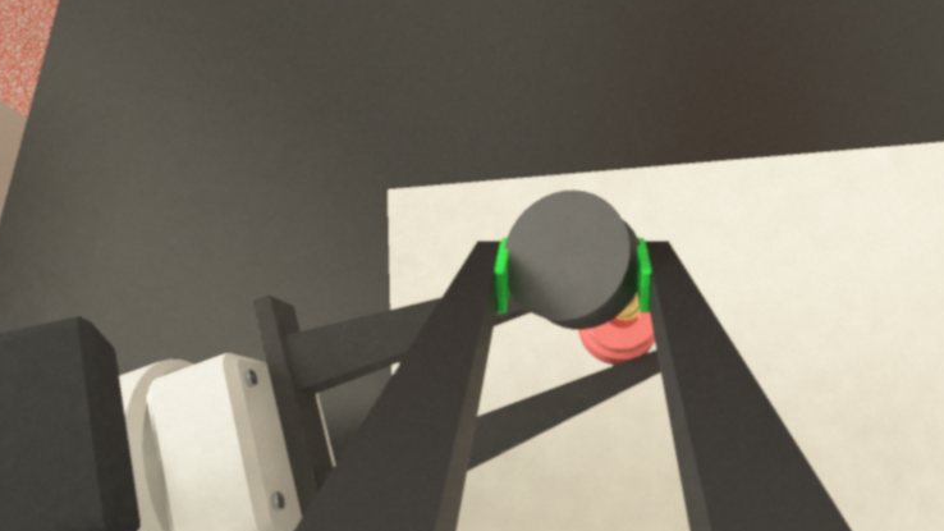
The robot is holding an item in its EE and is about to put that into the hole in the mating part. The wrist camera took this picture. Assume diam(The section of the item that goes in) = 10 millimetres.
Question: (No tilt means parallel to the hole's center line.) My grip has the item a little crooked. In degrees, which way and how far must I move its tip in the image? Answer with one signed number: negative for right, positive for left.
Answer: 19.7°
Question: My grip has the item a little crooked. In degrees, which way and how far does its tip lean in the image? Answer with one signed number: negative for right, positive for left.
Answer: -19.7°
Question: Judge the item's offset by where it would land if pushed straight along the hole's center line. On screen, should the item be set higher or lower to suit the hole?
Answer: higher
